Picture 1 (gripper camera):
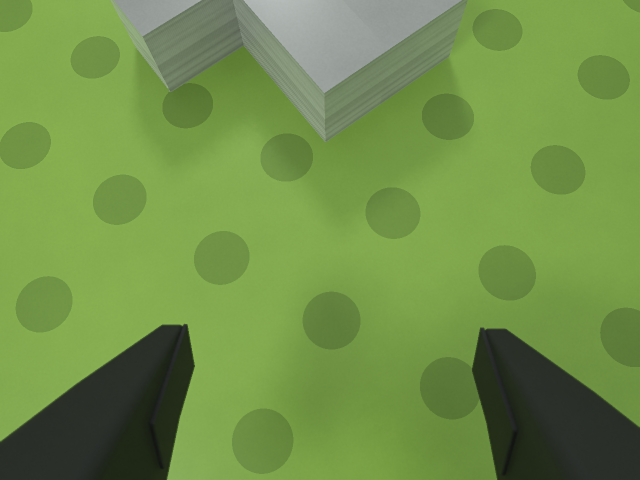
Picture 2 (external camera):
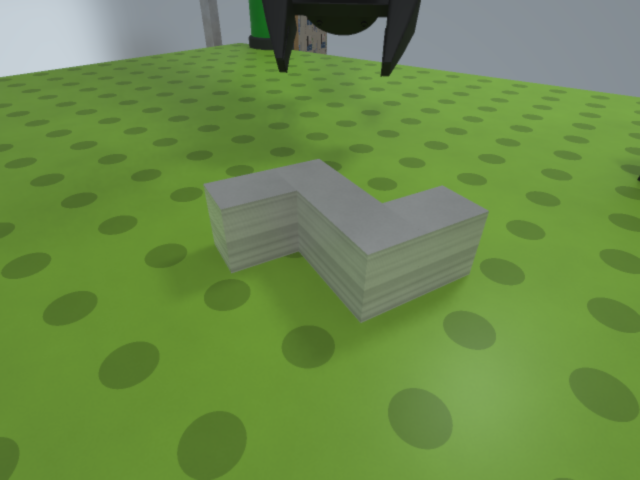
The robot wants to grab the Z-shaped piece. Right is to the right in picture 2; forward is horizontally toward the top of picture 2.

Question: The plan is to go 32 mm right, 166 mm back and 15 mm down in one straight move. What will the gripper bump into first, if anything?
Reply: Nothing
